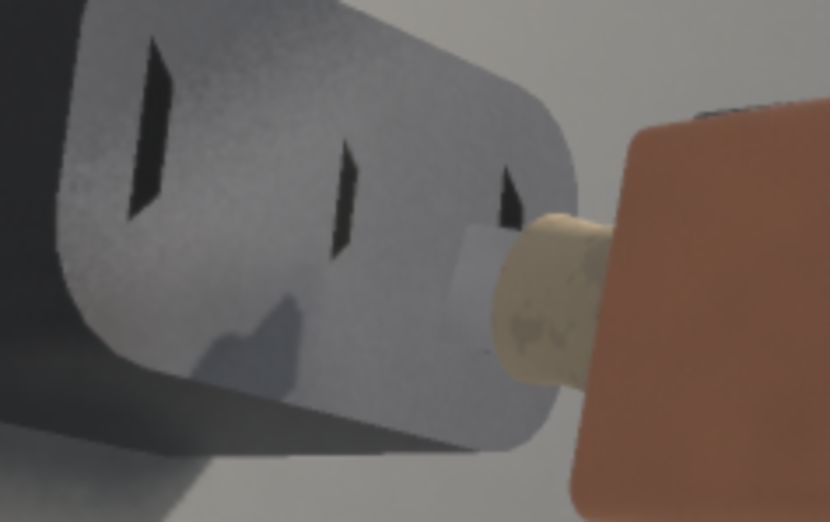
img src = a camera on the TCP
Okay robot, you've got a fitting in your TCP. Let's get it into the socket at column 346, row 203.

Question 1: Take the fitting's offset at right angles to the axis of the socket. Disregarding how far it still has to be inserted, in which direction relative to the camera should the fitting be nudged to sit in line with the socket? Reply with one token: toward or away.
away
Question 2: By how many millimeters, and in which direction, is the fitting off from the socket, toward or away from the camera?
1.6 mm toward the camera
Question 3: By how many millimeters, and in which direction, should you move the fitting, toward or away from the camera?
1.6 mm away from the camera
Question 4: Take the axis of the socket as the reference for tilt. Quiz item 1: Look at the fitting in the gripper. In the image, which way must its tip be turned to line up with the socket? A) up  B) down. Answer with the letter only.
B
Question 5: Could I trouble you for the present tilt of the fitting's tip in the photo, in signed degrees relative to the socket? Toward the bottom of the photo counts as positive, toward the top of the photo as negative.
-8°
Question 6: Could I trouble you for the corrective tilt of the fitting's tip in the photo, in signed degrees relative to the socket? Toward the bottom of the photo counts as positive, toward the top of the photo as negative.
+8°
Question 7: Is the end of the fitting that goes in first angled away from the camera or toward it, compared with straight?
away
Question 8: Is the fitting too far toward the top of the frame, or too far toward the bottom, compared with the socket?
Too far toward the bottom
